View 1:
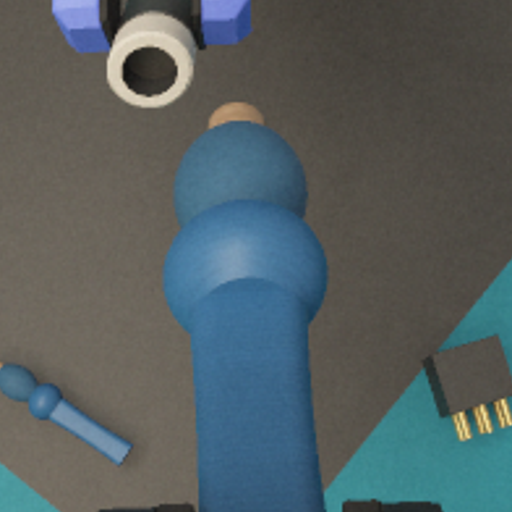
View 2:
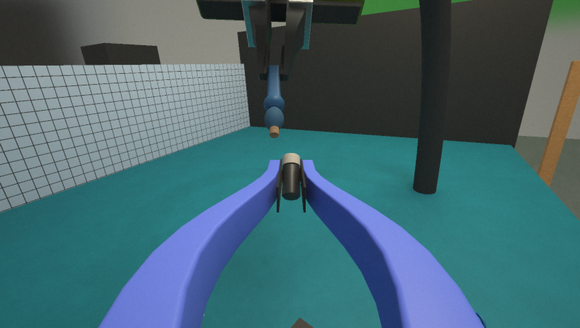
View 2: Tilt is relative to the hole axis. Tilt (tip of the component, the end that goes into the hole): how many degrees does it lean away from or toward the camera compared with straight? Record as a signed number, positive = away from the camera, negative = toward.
-3°

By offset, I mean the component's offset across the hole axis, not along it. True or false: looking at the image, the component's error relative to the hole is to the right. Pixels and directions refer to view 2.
False

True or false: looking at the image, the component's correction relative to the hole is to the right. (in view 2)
True

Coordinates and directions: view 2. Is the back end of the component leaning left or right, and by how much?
Left, 2°
